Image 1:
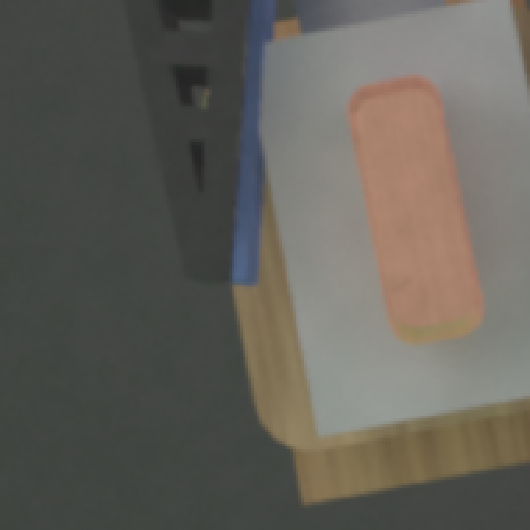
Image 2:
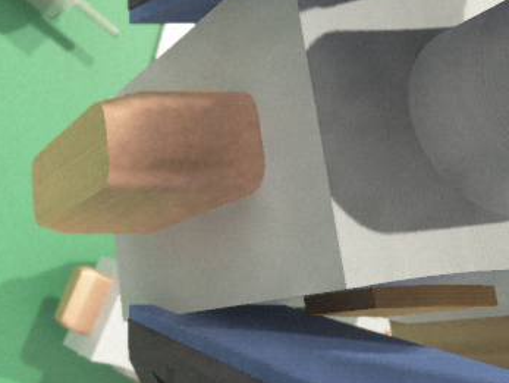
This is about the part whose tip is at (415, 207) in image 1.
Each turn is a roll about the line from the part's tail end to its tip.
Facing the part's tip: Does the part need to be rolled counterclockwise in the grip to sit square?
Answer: no
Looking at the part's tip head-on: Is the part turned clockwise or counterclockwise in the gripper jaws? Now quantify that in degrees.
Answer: counterclockwise, 15 degrees
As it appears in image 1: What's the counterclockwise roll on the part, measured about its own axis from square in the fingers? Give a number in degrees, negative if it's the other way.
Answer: 15
